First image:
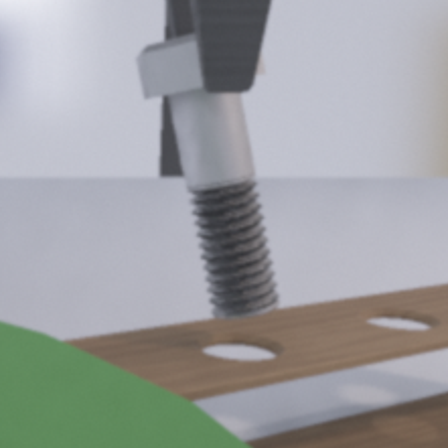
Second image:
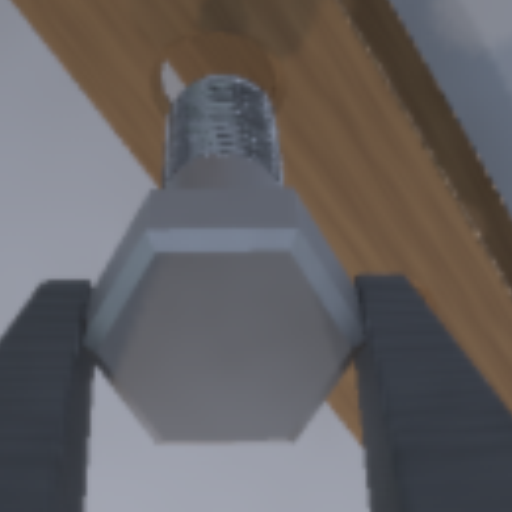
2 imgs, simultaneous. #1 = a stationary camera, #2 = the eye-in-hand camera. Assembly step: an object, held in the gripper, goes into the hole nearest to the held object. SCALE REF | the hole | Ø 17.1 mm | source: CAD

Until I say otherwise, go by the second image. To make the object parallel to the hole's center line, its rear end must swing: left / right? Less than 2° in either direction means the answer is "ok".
ok

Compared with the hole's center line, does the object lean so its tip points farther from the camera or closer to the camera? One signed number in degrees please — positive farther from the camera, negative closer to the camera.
+14

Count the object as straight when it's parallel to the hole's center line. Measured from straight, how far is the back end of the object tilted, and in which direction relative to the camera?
14°, toward the camera

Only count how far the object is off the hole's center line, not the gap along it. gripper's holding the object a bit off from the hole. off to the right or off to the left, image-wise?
to the right

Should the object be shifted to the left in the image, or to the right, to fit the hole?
It should be shifted to the left.
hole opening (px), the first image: (239, 345)
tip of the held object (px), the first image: (246, 310)
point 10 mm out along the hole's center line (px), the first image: (241, 302)
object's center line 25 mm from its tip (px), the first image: (225, 201)
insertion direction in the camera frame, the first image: [-0.03, 0.99, 0.17]
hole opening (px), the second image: (218, 85)
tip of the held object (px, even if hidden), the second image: (221, 124)
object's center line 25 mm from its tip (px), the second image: (222, 195)
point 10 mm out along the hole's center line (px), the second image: (215, 123)
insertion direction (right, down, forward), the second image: [0.05, -0.66, 0.75]
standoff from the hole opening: 8.1 mm
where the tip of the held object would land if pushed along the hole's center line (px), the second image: (223, 93)
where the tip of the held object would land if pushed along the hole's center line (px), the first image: (244, 345)
